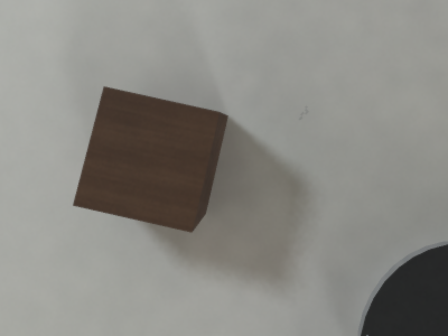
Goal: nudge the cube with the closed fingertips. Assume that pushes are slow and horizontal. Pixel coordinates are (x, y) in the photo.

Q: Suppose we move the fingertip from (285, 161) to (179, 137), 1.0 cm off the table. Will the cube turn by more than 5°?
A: Yes
